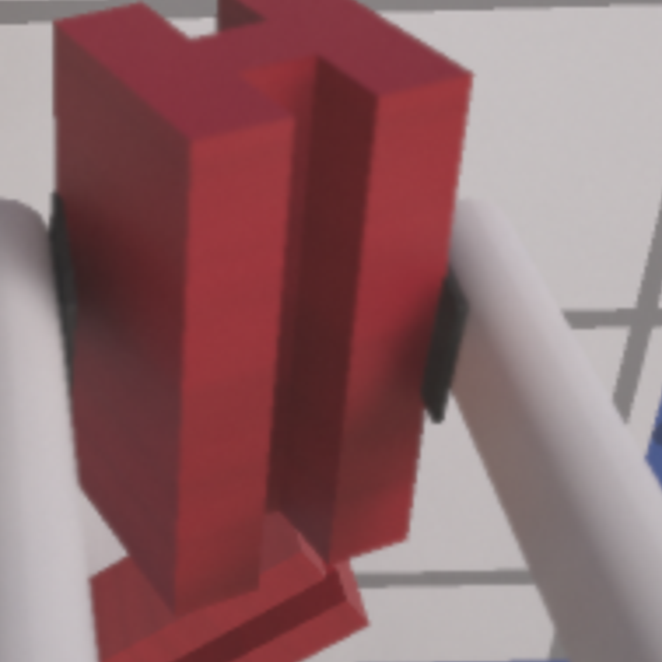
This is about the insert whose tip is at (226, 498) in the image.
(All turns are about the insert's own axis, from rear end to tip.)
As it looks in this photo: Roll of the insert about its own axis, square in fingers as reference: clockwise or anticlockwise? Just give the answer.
anticlockwise
